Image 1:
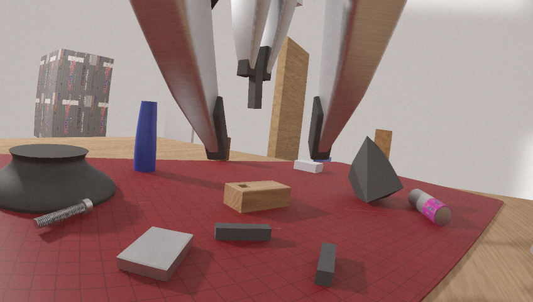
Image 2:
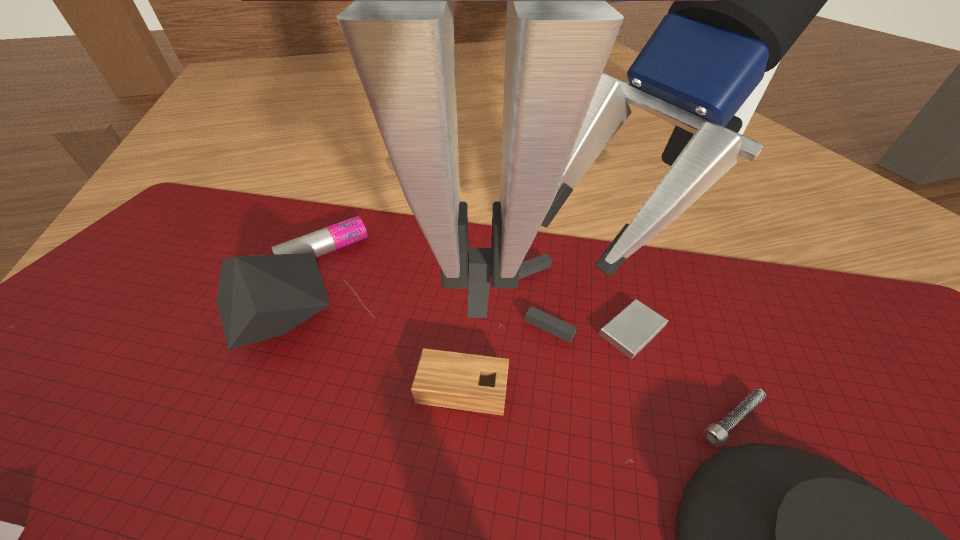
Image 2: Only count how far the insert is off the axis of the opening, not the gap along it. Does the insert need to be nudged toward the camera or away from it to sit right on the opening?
Away from it

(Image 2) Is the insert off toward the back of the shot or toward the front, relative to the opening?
Toward the front

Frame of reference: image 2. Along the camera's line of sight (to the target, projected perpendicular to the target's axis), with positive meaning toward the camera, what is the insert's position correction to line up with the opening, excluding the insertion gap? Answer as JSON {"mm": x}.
{"mm": -2.7}

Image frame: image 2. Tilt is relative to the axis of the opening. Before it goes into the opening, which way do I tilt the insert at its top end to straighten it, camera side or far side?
Far side

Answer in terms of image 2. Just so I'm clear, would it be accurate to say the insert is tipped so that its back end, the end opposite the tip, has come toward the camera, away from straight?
Yes

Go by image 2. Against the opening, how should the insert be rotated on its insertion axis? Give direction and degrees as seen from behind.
Clockwise 8°

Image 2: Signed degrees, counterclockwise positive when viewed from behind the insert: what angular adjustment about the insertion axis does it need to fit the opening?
-8

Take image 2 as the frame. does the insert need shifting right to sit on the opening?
yes

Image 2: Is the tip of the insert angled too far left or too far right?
Too far left
